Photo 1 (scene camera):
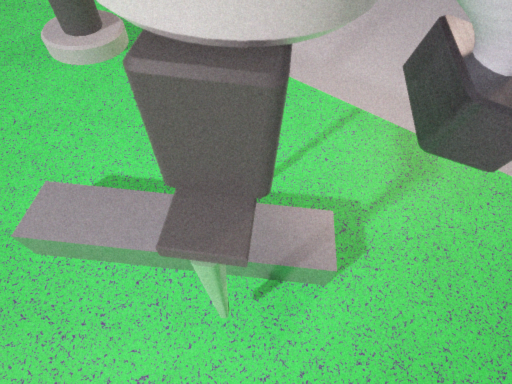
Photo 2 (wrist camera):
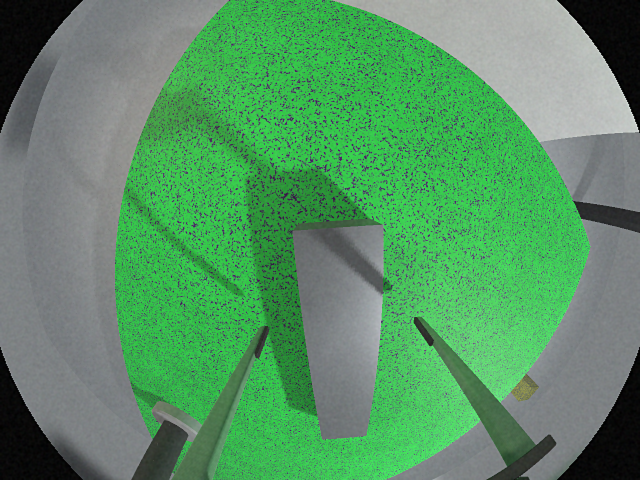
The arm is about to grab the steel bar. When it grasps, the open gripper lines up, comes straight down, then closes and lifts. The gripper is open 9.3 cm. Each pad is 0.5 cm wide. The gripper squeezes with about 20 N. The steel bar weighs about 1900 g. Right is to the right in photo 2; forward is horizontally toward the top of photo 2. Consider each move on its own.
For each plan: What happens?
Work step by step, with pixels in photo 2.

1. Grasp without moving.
Open fingertips: (268, 328) and (413, 319)
Their height above the table: 1.6 cm
Way in: clear.
The fingers overlap it by 1.2 cm from their tips.
Width at the pads: 4.2 cm
Once gripped, the pads press on it head-on.
Weight: about 1900 g
Center of mass: (342, 365), 3.7 cm horizontally from the middle of where it's gripped
That's more twist than the pads can resist.
Answer: It swings in the fingers, since they grip too far from its center of mass.

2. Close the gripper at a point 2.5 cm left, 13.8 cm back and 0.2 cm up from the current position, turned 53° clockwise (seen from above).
Open fingertips: (274, 412) and (337, 443)
Their height above the table: 1.8 cm
Way in: clear.
Between the pads: nothing. They close 0.7 cm to the side of it.
Answer: The fingers miss it, and close on air.
